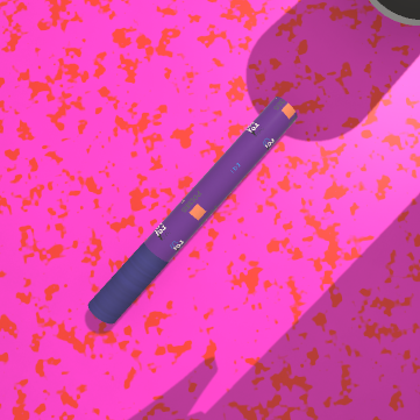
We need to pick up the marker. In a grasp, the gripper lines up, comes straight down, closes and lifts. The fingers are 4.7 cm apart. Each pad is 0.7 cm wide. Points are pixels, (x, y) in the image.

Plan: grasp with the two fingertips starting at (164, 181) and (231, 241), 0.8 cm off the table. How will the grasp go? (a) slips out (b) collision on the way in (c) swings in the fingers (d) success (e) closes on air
d
